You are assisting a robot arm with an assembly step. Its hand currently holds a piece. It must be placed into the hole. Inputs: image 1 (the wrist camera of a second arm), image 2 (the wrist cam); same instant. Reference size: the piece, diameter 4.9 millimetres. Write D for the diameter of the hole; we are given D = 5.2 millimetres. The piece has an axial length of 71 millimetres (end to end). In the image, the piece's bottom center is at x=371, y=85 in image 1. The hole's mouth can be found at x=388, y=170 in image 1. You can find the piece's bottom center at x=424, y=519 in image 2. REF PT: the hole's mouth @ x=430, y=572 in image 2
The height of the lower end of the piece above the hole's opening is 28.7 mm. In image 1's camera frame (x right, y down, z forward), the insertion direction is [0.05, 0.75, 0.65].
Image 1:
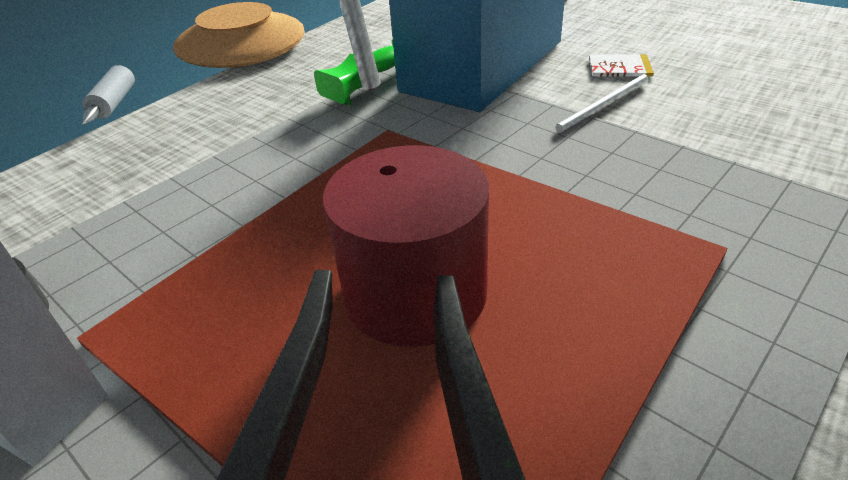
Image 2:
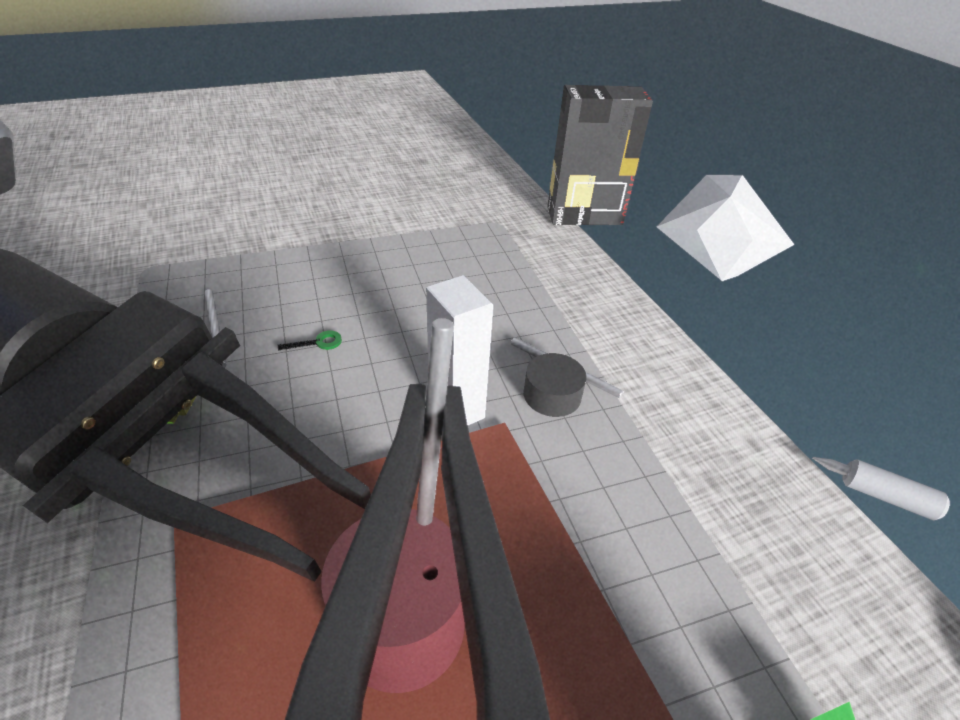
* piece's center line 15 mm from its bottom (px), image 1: x=357, y=30
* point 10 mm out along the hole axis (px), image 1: x=384, y=141
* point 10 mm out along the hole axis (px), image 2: x=429, y=557
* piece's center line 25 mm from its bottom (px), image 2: x=429, y=462
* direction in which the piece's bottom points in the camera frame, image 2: [-0.12, 0.79, 0.60]
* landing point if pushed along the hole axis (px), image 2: x=426, y=565
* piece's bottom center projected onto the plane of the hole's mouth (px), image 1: x=382, y=175
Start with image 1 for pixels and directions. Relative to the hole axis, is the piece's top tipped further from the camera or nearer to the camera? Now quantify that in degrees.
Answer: 1.5° further
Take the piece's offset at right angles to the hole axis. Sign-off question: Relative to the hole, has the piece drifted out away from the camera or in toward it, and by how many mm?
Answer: In toward the camera, 2 mm
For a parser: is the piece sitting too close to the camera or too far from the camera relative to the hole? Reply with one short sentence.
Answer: It is too close to the camera.
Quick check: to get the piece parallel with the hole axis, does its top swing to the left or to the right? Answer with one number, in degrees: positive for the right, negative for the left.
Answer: 7.3
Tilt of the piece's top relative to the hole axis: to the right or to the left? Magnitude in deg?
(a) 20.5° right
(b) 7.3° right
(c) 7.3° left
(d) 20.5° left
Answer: c
